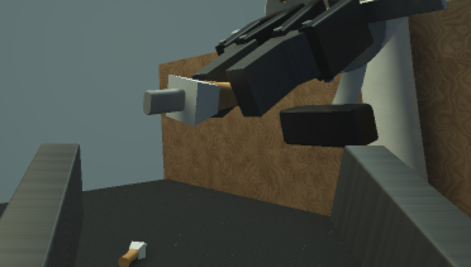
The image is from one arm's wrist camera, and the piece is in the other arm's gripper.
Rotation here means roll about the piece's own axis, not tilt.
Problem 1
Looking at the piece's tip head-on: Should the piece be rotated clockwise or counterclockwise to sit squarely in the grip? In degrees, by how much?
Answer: 15 degrees counterclockwise

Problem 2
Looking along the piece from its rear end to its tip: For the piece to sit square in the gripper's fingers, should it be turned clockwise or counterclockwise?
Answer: clockwise
